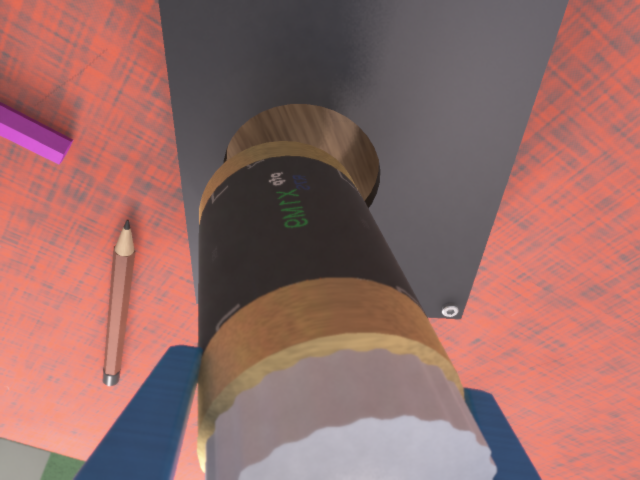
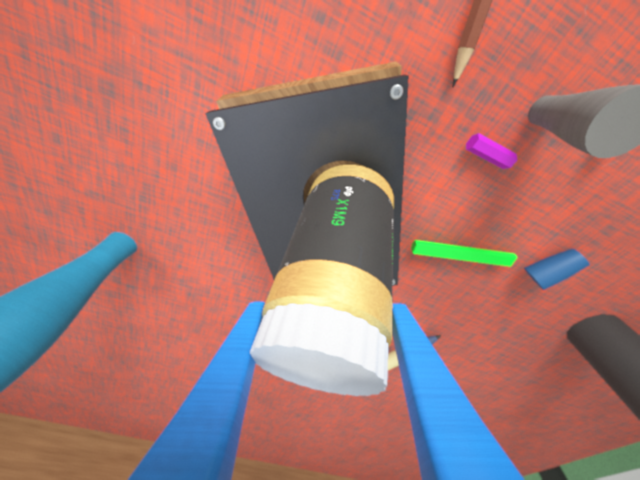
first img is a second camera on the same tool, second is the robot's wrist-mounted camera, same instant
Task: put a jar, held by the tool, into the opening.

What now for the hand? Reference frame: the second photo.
Tilt the jar's rear end 12° right and 7° to the near side, pivoting on its leading end. Shift the jar 5.5 mm left and 5.0 mm to the far side. Then push it straight in.
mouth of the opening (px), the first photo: [301, 177]
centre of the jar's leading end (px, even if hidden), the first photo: [279, 212]
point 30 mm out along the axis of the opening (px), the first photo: [295, 240]
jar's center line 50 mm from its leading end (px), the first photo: [309, 330]
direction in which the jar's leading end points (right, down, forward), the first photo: [-0.18, -0.53, 0.83]
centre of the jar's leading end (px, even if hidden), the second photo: [350, 200]
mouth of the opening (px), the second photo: [341, 198]
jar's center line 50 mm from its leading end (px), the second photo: [336, 272]
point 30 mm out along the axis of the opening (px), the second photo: [343, 227]
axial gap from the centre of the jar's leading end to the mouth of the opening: 11.8 mm
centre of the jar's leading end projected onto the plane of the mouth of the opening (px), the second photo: [349, 190]
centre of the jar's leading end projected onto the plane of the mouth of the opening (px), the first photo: [283, 190]
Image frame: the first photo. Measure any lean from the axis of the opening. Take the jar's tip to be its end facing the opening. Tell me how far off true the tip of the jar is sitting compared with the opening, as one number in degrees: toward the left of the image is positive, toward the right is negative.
11°
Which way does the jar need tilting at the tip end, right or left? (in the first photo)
Right
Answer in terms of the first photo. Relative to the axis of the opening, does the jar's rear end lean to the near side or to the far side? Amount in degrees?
near side, 7°
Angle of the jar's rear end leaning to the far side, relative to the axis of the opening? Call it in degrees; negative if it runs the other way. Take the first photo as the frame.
-7
